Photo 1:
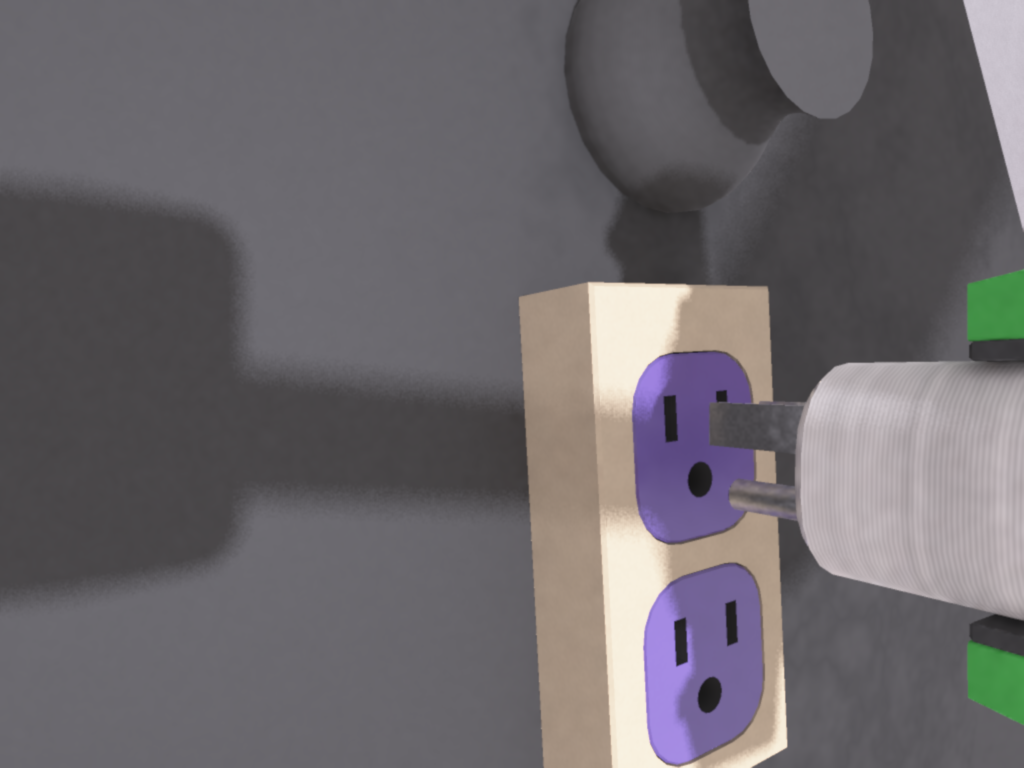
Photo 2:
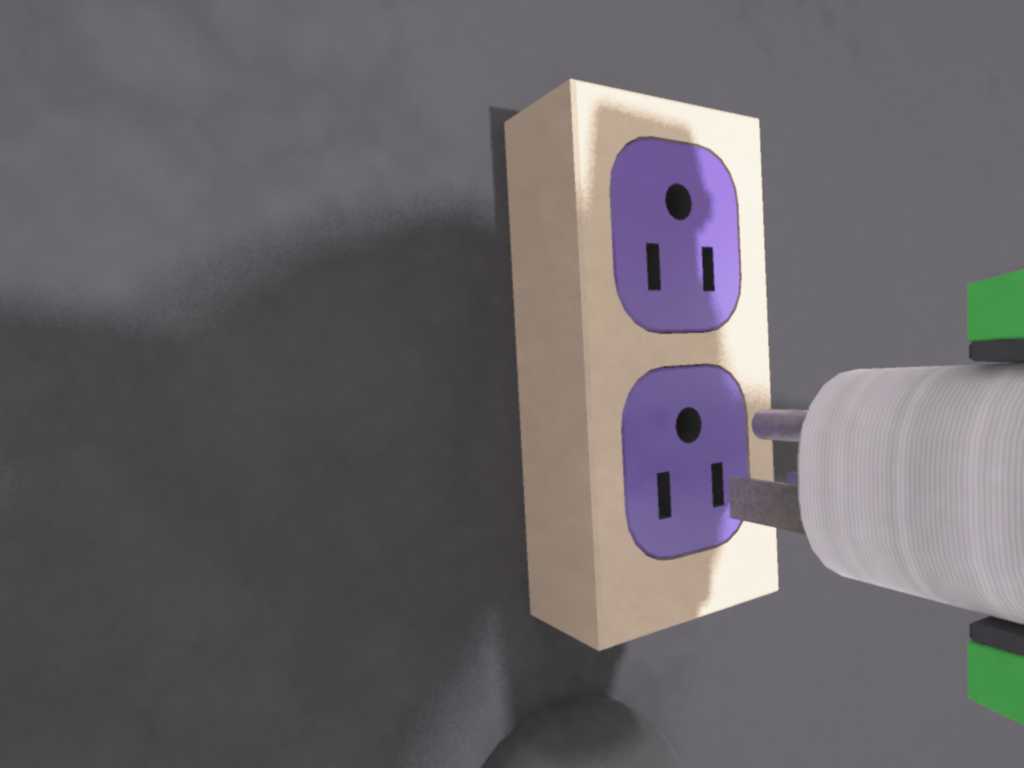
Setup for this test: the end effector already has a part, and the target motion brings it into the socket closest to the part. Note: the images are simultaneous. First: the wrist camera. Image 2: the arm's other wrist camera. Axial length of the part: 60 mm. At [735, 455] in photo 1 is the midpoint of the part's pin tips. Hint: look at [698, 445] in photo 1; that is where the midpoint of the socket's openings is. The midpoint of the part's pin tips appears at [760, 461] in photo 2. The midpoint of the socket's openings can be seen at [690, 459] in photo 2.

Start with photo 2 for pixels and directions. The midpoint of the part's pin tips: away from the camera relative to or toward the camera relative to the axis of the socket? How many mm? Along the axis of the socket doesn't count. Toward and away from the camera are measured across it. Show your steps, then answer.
Photo 2: tip at [760, 461], socket at [690, 459]
Photo 1: tip at [735, 455], socket at [698, 445]
Let g be the gap along the axis, d the offset away from photo 2's camera, and s the offset downward in photo 2
s ≈ -1.1 mm
In photo 2 it looks 10.6 mm out along the axis: 0.73 g + 0.68 d = 10.6
In photo 1 it looks 5.6 mm out along the axis: 0.75 g - 0.66 d + 0.02 s = 5.6
Solving: g = 10.9 mm, d = 3.9 mm
Answer: away, 3.9 mm
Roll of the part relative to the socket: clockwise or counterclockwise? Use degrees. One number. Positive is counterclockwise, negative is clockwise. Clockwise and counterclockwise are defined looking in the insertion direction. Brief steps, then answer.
Across its tip, its midline runs from [760, 409] to [761, 513]
Matched to the socket, that would run from [757, 409] to [763, 512]
So it's rolled about 4° clockwise
Answer: -4
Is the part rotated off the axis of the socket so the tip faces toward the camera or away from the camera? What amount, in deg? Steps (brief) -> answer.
If it were straight, the part would be seen about 52° from end-on
It's seen about 48° from end-on
Its back end leans 52 - 48 = 4° toward the camera, so its tip points away from the camera
Answer: away, 4 degrees
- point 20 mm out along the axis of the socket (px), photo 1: [806, 455]
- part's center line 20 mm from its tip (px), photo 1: [871, 470]
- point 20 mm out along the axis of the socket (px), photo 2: [795, 472]
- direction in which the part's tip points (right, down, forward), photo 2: [-0.44, 0.01, 0.90]
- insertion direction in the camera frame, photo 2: [-0.51, 0.00, 0.86]
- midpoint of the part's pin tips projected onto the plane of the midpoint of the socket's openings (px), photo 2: [707, 455]
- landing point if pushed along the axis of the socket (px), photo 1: [682, 449]
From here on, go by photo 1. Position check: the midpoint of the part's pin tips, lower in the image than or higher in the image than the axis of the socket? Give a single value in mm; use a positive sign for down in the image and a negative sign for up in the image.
1.0
